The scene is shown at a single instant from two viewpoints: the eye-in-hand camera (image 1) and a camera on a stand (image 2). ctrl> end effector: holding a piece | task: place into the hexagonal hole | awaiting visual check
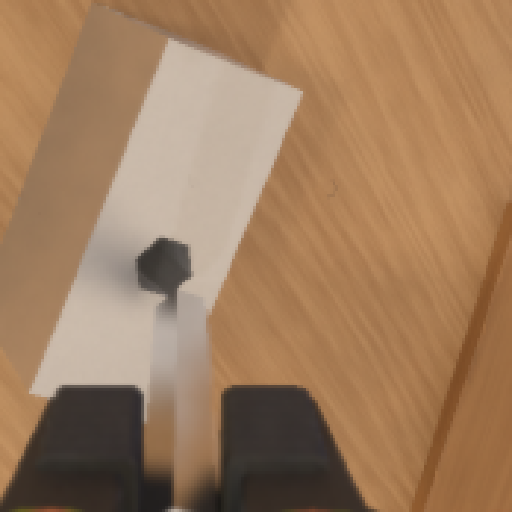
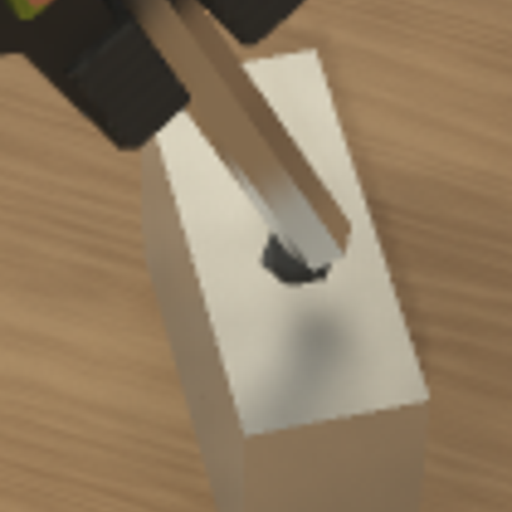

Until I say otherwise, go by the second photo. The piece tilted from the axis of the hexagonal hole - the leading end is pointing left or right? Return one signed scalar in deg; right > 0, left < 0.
+19
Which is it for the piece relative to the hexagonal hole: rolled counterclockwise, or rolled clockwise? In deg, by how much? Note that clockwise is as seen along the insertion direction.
3 degrees counterclockwise
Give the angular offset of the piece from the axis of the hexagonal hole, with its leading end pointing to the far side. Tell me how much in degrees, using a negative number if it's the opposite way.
+10
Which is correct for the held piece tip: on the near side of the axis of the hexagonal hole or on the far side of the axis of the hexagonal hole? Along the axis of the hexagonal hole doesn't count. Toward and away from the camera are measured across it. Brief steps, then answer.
The second photo: leading end at (320, 239), hexagonal hole at (298, 255)
The first photo: leading end at (182, 316), hexagonal hole at (164, 267)
Let g be the gap along the axis, d the offset away from the second photo's camera, and s the offset to the right in the second photo
s ≈ 2.8 mm
In the second photo it looks 2.2 mm out along the axis: 0.59 g + 0.81 d = 2.2
In the first photo it looks 3.6 mm across the axis (down is positive): -0.99 d - 0.12 s = 3.6
Solving: g = 9.2 mm, d = -4.0 mm
Final answer: Near side
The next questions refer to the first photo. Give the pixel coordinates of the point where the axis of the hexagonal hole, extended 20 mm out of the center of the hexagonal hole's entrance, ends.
(211, 311)
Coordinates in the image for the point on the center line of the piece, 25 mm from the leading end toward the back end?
(182, 371)
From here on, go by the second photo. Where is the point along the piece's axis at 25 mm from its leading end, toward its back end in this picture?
(257, 150)
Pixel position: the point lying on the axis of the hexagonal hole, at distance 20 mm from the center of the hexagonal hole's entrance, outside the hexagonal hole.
(301, 163)
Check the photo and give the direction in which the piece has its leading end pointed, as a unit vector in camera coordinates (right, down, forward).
[0.34, 0.43, 0.84]
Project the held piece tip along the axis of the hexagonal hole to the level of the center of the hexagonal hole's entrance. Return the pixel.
(318, 281)
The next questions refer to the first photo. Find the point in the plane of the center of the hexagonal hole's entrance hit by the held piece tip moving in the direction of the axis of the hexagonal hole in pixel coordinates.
(161, 296)
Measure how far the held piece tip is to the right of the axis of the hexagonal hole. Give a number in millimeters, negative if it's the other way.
-0.4
